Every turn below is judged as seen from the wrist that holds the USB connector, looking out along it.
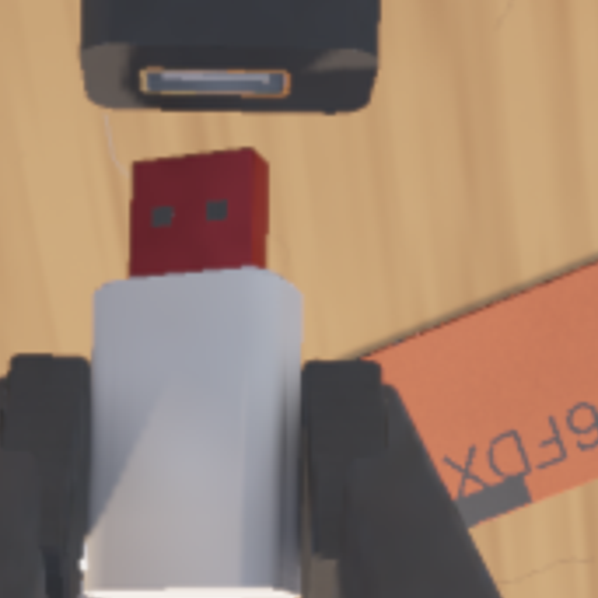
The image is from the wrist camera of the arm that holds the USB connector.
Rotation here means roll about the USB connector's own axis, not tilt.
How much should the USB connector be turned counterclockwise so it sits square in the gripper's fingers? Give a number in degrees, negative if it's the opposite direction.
-22
